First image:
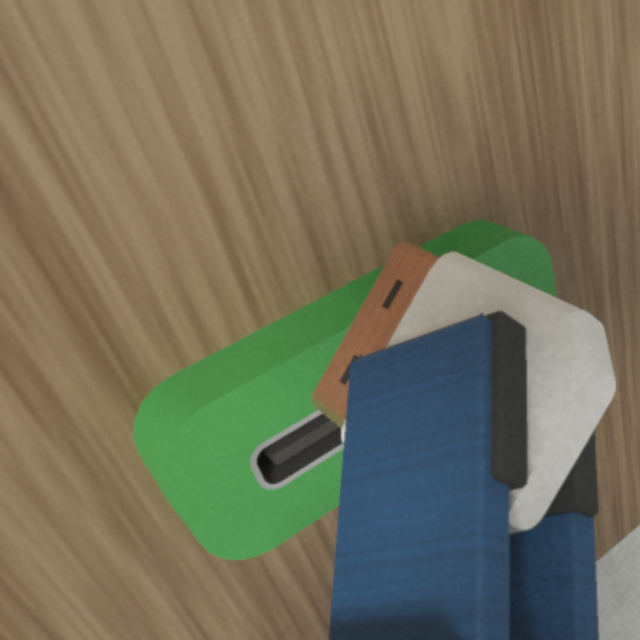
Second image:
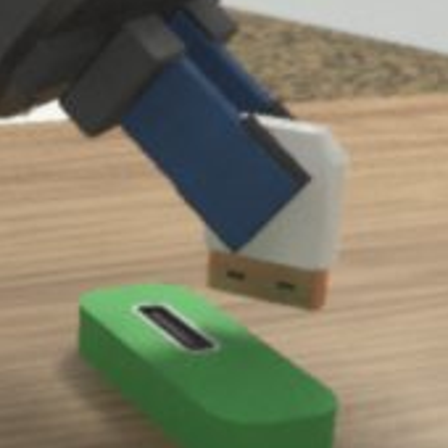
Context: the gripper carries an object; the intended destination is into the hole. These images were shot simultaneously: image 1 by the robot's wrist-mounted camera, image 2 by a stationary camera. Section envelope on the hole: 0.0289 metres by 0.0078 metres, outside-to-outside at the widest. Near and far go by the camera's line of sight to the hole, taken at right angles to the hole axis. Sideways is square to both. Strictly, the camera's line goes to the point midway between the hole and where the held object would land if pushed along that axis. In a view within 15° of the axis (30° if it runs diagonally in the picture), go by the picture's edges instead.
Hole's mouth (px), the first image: x=335, y=427
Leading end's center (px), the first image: x=369, y=329
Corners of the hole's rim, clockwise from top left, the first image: x=251, y=455, x=397, y=368, x=408, y=402, x=268, y=489
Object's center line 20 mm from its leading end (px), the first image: x=450, y=380
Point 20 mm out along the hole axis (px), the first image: x=400, y=480
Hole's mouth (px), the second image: x=174, y=327
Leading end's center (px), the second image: x=264, y=295
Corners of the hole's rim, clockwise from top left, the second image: x=132, y=307, x=161, y=303, x=219, y=347, x=189, y=352
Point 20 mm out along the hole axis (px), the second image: x=181, y=247
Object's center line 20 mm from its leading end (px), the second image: x=271, y=214
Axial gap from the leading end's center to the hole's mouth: 0.009 m
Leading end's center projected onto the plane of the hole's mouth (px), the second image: x=260, y=329
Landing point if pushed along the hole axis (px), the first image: x=340, y=311

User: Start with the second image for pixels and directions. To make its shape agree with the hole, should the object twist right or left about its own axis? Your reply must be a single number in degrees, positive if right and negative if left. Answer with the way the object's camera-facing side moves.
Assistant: -38

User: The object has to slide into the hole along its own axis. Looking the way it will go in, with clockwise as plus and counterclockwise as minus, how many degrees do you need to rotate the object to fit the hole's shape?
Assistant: +38°

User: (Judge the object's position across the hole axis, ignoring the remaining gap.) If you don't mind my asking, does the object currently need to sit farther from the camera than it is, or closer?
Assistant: closer

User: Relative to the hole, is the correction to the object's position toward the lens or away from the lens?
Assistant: Toward the lens

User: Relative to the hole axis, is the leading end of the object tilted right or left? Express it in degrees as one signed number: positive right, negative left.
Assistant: +1

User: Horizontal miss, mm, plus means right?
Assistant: 20 mm

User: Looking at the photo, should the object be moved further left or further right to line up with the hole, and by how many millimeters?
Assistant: Further left, 20 mm

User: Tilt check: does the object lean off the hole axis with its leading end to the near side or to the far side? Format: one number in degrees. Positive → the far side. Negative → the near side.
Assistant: +1

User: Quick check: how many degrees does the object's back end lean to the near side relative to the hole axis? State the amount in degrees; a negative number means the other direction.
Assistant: +1

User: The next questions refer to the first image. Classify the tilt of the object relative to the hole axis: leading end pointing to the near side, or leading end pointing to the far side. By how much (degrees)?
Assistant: Near side, 2°
